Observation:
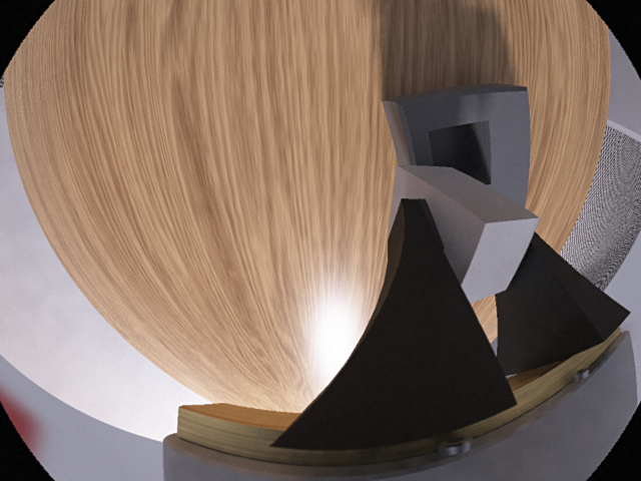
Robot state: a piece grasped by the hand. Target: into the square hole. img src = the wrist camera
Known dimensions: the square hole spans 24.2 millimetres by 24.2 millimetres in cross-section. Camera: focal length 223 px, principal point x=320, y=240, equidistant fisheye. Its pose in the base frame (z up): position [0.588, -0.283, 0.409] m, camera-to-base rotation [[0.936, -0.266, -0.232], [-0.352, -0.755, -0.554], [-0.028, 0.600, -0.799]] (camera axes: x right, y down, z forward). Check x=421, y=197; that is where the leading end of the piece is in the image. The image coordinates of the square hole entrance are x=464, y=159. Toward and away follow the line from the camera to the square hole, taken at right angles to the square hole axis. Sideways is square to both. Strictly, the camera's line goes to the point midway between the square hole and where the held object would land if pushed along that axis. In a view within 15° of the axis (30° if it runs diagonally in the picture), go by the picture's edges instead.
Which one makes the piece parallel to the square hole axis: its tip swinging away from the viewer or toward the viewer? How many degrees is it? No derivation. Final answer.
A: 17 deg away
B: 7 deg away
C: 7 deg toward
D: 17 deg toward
B

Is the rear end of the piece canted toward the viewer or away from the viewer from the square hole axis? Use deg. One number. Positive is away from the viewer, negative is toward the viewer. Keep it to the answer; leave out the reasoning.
7

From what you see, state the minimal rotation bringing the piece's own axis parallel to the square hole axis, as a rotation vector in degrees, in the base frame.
[0, -11, 0]

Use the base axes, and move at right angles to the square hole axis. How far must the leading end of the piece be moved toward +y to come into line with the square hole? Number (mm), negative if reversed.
8

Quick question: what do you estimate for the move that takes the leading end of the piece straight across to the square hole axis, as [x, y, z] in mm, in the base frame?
[19.3, 7.5, 0.0]

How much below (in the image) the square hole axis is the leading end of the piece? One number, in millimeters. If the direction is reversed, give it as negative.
20

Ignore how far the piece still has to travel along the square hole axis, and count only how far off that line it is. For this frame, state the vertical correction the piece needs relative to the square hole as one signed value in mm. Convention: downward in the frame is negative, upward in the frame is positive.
+20 mm

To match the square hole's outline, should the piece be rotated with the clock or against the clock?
against

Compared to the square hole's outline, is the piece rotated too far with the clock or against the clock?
with

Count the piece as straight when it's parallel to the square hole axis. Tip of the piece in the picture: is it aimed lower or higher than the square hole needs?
lower

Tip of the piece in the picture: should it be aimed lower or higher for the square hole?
higher

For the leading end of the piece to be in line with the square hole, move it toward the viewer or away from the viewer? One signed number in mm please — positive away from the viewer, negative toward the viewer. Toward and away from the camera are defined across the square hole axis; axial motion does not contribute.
7

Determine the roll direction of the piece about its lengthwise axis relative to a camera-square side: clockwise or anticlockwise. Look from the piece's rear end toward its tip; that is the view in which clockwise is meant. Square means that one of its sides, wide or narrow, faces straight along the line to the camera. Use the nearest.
anticlockwise
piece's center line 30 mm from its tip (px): x=484, y=250
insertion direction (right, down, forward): [0.03, -0.60, 0.80]
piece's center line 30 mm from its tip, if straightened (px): x=464, y=260
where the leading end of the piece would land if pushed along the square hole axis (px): x=417, y=192
